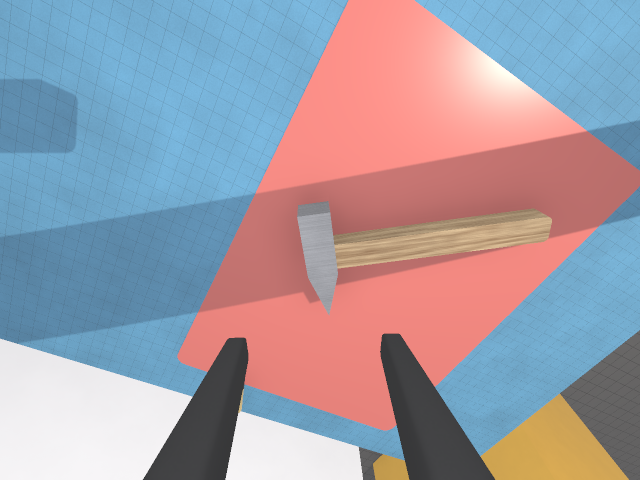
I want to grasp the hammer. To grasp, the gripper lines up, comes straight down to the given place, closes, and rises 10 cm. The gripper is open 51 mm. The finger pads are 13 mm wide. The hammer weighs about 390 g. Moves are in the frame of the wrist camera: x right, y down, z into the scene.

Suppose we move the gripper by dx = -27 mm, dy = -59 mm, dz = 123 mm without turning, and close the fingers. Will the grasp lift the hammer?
No.

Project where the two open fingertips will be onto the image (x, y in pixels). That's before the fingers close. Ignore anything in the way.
(249, 216) and (315, 214)
